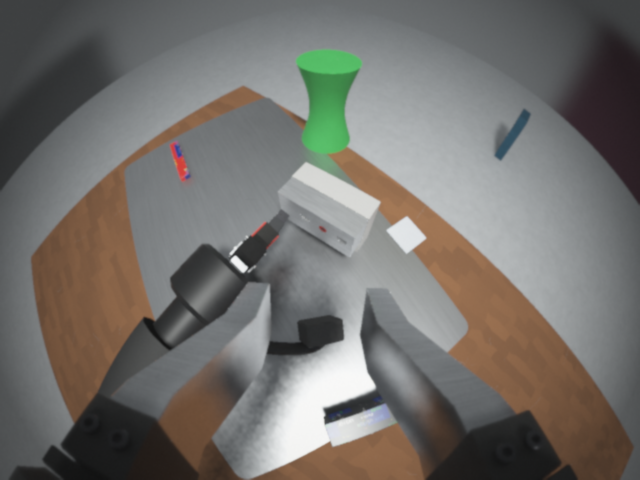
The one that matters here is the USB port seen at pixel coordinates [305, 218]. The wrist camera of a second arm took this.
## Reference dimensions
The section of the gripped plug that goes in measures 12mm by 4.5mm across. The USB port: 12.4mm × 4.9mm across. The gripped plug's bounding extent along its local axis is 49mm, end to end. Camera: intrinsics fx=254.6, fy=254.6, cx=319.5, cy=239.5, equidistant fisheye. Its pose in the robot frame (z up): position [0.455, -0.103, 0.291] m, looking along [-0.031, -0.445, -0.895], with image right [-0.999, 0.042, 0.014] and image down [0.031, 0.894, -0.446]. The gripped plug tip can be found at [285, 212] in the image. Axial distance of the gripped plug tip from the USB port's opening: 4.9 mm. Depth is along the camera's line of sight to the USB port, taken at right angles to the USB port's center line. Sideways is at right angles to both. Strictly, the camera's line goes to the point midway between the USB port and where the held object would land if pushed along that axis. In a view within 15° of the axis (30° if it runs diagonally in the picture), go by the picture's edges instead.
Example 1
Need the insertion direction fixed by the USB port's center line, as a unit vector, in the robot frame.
[-0.60, -0.80, 0.00]
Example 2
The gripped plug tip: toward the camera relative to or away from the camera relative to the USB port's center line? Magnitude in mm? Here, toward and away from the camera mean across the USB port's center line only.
Hard to tell from this view: probably between 6.0 mm away and 17.0 mm away. I'd look again from closer, or from another side.
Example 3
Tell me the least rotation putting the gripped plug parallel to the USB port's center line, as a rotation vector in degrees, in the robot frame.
[0, 0, -5]
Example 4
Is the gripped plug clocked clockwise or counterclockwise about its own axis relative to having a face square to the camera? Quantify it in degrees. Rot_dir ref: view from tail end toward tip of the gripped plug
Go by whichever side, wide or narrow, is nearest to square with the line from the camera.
Hard to tell from this view: probably between 32.0 deg clockwise and 11.0 deg counterclockwise. A closer look or another angle would help.
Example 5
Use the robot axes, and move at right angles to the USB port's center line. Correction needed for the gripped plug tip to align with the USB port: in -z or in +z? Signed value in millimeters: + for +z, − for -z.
+3.6
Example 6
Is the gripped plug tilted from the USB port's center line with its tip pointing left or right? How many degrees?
4.3 deg left
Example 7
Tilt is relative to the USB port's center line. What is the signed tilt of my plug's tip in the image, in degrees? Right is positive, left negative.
-4.3°
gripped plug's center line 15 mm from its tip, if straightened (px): [276, 222]
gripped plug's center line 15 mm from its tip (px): [277, 222]
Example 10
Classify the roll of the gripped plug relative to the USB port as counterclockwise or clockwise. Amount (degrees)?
Hard to tell from this view: somewhere between 56.0 deg clockwise and 12.0 deg clockwise. I'd look again from closer, or from another side.
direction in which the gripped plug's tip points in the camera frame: [0.50, -0.77, 0.39]
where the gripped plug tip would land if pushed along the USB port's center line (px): [287, 209]
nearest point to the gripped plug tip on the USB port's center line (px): [302, 221]
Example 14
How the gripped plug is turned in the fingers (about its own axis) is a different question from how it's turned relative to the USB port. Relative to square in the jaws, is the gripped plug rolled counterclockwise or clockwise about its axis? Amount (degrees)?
Unclear from this view: probably between 30.0 deg clockwise and 13.0 deg counterclockwise. I'd look again from closer, or from another side.
